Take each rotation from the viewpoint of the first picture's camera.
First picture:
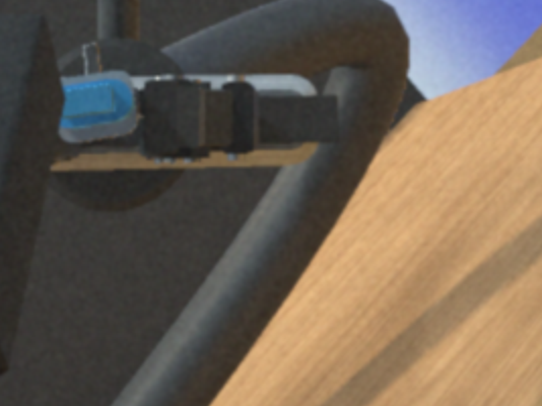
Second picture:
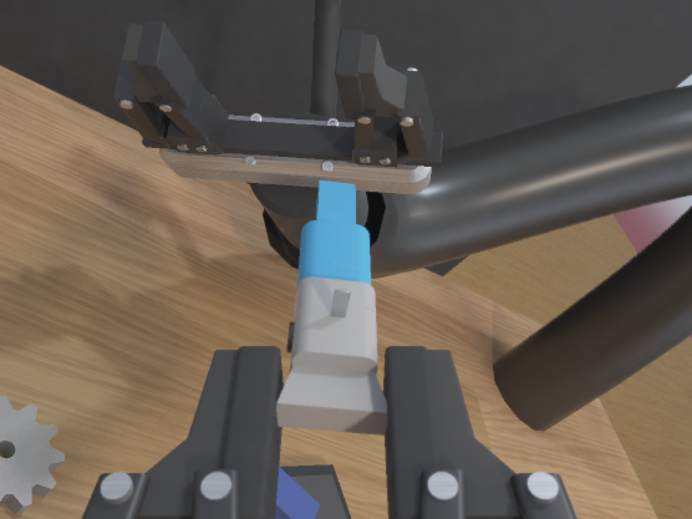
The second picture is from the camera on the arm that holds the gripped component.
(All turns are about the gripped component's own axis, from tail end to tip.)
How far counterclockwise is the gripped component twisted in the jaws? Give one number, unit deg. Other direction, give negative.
8
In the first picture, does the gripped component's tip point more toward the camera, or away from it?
toward
